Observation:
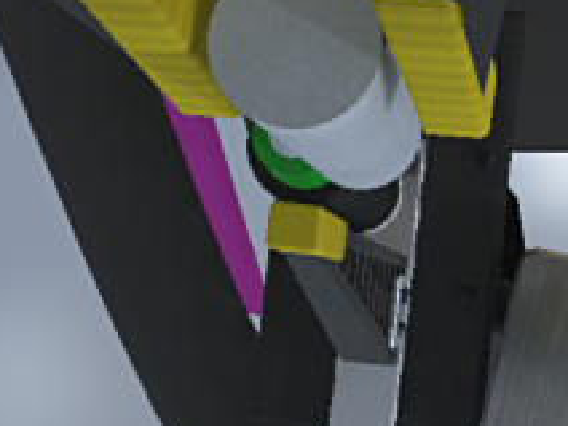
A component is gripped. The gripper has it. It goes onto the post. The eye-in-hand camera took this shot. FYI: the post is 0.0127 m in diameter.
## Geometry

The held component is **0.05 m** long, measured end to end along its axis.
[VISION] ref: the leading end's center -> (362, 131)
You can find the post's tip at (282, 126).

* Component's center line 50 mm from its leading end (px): (295, 42)
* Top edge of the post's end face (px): (282, 112)
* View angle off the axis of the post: 14.1°
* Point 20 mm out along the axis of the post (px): (249, 98)
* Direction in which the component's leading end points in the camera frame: [0.00, 0.04, 1.00]
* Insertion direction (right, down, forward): [0.00, 0.04, 1.00]
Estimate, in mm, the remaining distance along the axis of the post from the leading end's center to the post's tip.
Can't tell exactly when looking along the axis: roughly 0 to 2 mm. A look from the side would help.
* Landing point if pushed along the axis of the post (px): (362, 131)
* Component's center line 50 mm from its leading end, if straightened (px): (295, 42)
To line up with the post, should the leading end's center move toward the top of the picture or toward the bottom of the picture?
Up
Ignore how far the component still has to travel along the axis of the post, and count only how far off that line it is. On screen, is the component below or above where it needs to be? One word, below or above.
below
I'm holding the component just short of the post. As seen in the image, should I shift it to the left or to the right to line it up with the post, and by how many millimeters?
To the left, 10.6 mm
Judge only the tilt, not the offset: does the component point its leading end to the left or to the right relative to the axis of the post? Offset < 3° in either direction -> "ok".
ok
